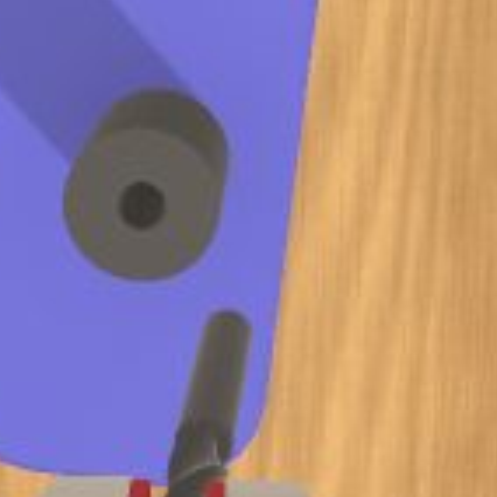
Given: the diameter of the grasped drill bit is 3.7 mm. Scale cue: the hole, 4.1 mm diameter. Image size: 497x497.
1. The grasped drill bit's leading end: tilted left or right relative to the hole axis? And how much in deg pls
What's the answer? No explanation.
1° right

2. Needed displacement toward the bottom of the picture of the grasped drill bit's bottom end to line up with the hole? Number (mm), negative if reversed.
-3.5

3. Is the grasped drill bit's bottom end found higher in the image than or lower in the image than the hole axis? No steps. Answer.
lower
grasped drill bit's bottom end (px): [227, 332]
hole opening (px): [141, 206]
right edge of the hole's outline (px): [164, 206]
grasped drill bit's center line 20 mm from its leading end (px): [208, 423]
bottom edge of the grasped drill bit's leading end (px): [227, 355]
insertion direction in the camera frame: [0.03, -0.27, 0.96]
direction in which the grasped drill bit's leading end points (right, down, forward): [0.05, -0.26, 0.96]

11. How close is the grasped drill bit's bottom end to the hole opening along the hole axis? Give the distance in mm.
Can't tell exactly from nearly end-on: probably 18 to 35 mm. A side view would help.
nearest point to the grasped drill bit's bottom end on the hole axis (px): [111, 285]
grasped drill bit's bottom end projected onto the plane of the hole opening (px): [240, 245]
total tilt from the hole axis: 1°
